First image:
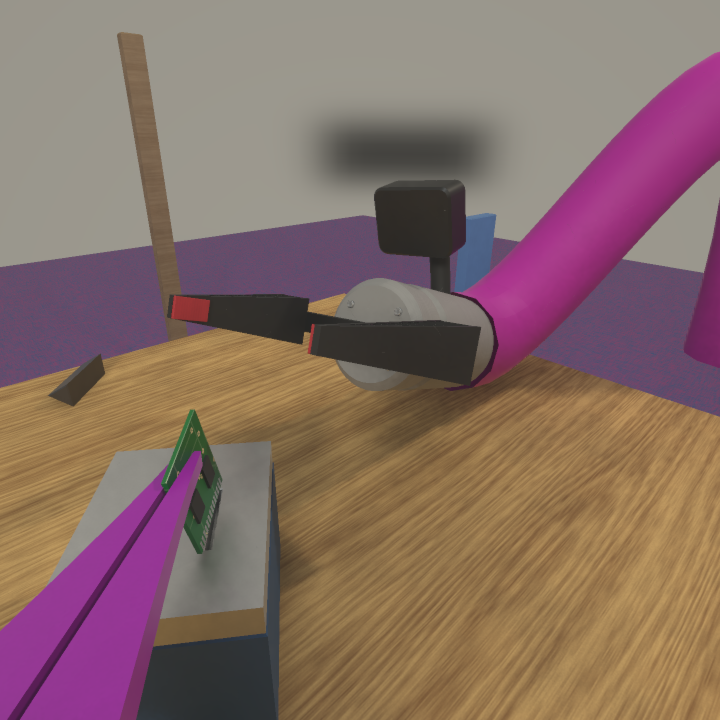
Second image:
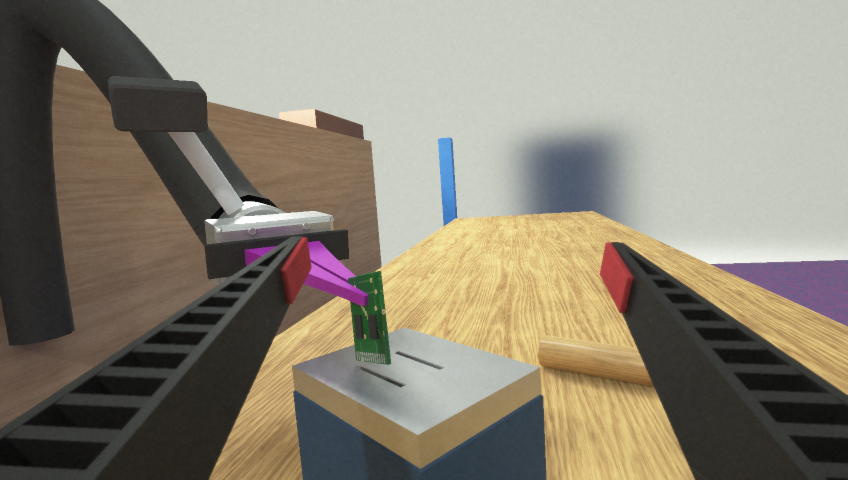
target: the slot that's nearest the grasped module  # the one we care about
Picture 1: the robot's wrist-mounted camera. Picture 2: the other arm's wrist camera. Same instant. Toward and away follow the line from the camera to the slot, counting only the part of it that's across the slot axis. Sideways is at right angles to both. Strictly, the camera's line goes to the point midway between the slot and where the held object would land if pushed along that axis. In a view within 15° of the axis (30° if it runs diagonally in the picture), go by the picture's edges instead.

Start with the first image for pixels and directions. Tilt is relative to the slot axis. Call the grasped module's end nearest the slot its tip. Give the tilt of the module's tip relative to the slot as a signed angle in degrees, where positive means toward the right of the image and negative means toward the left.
+9°
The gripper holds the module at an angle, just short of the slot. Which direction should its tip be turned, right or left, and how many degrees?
Left, 9 degrees
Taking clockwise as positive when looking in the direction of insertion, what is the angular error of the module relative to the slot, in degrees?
8°
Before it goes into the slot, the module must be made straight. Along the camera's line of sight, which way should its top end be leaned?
Away from the camera
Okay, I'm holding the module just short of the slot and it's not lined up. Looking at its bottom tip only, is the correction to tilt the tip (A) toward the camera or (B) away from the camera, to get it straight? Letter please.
A
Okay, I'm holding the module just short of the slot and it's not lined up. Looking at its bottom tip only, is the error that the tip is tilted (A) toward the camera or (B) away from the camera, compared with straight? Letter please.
B
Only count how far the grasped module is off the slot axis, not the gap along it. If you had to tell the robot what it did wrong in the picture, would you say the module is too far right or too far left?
I'd say it's too far left.
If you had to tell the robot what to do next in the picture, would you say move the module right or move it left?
I'd say move it right.
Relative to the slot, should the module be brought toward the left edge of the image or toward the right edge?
It should be brought toward the right edge.
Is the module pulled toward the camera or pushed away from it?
pulled
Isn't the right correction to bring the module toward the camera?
No
